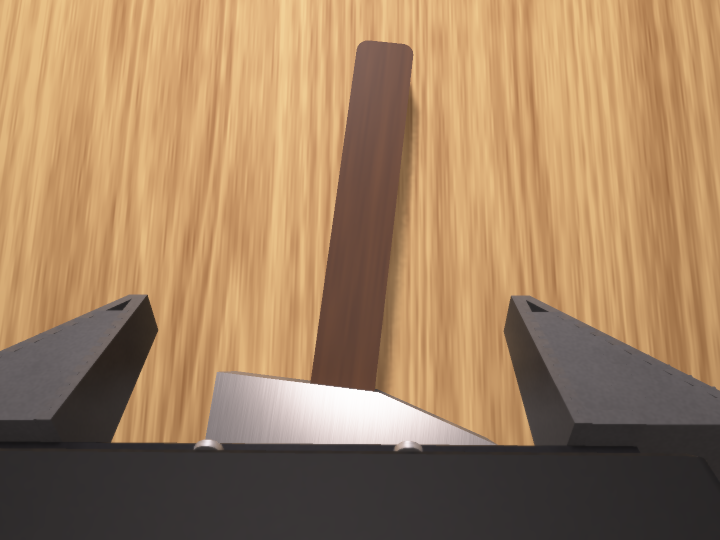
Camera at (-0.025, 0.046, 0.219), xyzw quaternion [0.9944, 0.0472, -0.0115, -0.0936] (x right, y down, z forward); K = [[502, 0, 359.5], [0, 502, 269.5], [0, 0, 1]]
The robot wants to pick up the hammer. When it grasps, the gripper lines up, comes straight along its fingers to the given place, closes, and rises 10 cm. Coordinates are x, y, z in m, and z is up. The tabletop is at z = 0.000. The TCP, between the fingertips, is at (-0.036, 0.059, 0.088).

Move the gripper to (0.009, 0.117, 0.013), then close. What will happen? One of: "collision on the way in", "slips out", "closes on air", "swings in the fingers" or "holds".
collision on the way in

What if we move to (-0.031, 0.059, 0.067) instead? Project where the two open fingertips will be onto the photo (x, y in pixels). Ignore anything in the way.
(198, 321) and (506, 322)

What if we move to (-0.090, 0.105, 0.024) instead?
(107, 205) and (335, 205)

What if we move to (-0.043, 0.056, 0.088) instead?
(123, 320) and (478, 322)

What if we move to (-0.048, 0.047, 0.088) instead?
(99, 354) and (457, 356)

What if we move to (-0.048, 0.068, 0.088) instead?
(113, 273) and (461, 274)

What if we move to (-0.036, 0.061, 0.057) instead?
(194, 315) and (480, 316)

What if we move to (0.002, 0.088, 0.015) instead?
(328, 270) and (553, 271)

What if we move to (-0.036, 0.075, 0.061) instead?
(196, 272) and (486, 273)
